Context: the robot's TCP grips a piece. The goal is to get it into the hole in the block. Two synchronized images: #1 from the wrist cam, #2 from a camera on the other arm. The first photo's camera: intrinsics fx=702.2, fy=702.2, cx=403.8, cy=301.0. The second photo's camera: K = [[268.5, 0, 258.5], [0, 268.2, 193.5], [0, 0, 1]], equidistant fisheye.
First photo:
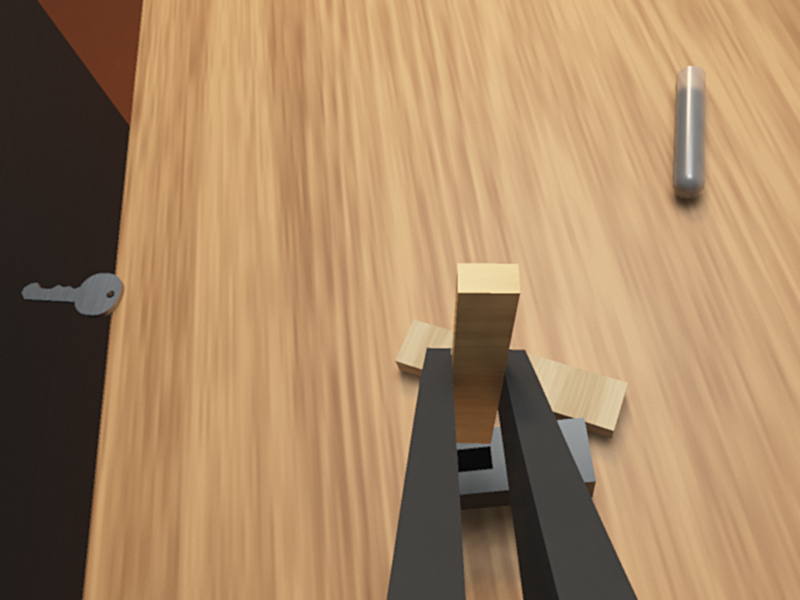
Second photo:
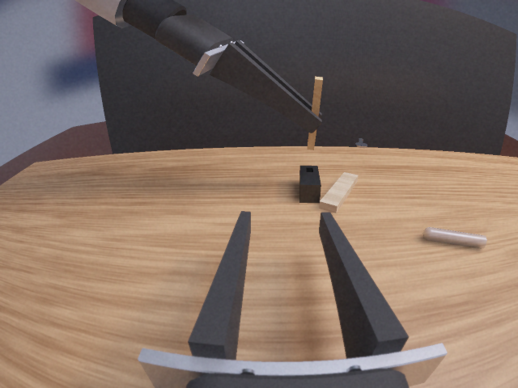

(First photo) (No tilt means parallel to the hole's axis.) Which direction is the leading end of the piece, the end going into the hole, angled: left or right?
left
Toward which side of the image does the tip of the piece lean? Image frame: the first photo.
Left
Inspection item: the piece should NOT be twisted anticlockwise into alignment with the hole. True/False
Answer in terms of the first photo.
False
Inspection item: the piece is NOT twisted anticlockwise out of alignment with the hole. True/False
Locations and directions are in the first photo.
True
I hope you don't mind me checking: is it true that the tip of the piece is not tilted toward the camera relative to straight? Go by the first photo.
No
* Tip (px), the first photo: [469, 431]
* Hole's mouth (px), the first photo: [472, 459]
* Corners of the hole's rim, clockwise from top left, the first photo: [451, 450], [490, 445], [493, 469], [453, 473]
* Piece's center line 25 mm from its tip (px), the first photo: [473, 393]
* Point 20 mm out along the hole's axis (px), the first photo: [466, 440]
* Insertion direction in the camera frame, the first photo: [0.18, 0.48, 0.86]
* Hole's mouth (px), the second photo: [309, 169]
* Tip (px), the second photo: [310, 147]
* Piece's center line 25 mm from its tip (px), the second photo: [313, 126]
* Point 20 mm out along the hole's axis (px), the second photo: [310, 153]
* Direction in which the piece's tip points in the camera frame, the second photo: [-0.02, 0.79, 0.62]
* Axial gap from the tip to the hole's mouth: 28.1 mm
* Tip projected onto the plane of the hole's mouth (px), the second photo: [309, 170]
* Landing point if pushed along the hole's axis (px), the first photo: [477, 459]
